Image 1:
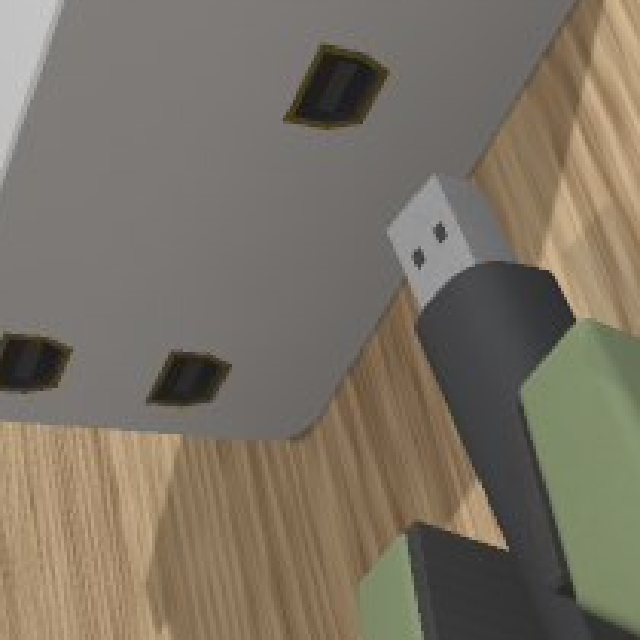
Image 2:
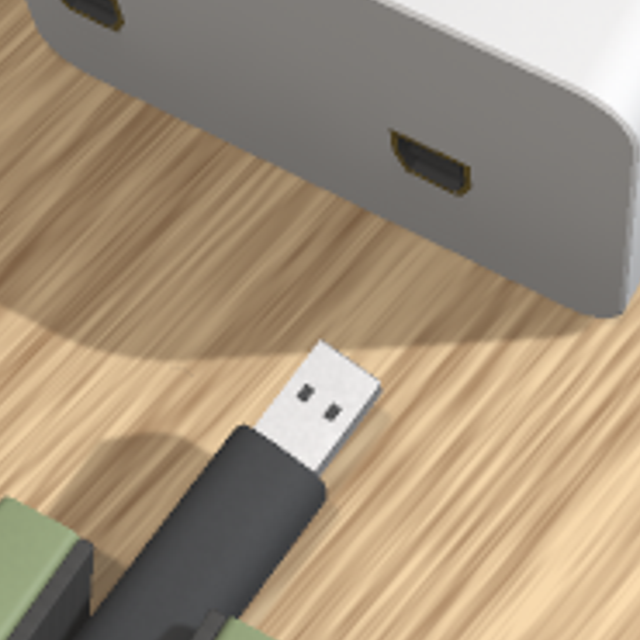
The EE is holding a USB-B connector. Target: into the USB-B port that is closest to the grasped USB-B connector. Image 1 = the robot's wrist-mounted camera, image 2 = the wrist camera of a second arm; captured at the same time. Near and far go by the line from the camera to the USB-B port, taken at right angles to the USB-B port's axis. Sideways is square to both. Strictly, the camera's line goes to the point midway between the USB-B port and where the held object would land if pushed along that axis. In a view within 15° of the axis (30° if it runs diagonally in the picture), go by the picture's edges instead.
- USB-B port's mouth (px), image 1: (338, 90)
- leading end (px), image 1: (438, 205)
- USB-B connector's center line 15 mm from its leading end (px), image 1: (494, 326)
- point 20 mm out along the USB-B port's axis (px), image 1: (398, 206)
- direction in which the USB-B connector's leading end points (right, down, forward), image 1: [-0.25, -0.83, 0.49]
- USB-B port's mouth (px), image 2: (431, 166)
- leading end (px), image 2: (353, 368)
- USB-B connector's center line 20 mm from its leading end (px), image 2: (238, 521)
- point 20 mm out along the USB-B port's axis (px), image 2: (342, 312)
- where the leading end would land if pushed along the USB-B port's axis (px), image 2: (464, 183)
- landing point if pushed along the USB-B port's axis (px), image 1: (359, 59)

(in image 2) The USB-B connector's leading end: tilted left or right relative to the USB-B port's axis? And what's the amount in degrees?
6° right

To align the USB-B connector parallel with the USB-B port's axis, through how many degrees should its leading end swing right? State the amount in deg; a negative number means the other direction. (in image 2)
-6

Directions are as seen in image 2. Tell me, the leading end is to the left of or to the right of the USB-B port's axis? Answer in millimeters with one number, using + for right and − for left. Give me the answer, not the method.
4.1

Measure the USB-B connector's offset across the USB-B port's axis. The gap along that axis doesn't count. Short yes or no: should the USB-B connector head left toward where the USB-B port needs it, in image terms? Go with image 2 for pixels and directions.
Yes

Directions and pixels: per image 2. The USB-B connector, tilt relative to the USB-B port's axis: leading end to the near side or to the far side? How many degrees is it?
6° to the near side

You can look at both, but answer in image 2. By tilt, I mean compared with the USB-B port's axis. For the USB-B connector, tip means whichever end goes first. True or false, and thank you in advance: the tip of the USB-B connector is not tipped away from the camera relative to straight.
True

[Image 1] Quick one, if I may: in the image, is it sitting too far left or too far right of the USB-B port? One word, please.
right
